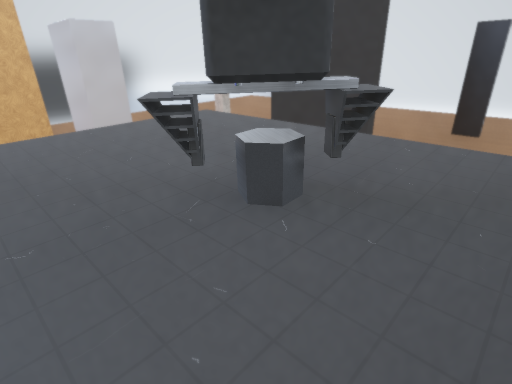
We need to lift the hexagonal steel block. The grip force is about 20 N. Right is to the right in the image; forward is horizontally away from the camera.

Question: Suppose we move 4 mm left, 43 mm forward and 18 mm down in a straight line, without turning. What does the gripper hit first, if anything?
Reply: Nothing
